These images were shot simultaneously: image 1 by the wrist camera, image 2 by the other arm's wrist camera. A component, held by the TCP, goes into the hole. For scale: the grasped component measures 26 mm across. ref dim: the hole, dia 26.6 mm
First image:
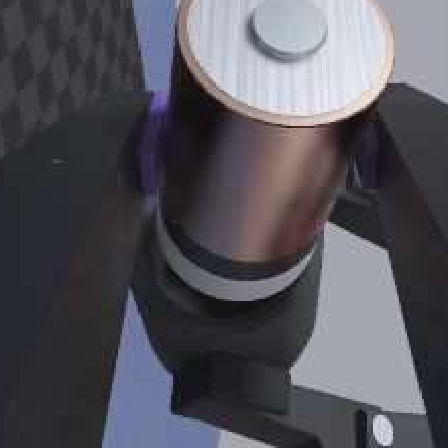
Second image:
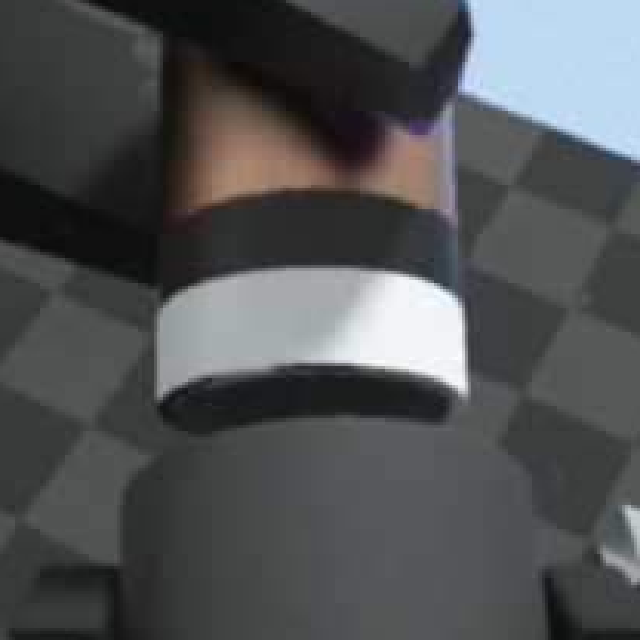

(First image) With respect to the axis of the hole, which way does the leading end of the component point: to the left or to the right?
Left
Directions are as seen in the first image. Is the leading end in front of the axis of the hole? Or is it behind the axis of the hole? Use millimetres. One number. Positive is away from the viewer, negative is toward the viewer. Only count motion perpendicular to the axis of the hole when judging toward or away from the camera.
-1.4
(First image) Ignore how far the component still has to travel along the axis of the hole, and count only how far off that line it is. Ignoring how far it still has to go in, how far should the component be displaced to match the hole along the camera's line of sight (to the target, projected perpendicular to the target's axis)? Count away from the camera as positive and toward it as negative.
+1.4 mm
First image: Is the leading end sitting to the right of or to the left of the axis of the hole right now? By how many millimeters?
2.6 mm right
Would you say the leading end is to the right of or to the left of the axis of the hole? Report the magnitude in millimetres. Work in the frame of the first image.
2.6 mm right
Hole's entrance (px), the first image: (222, 231)
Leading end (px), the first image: (237, 220)
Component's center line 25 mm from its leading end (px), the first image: (258, 140)
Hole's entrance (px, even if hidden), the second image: (325, 497)
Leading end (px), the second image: (311, 413)
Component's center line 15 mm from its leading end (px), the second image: (307, 246)
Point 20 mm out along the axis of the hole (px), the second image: (316, 288)
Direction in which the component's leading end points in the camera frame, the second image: [0.01, 0.95, -0.30]
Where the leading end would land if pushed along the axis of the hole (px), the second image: (314, 485)
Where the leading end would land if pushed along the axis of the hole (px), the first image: (238, 237)
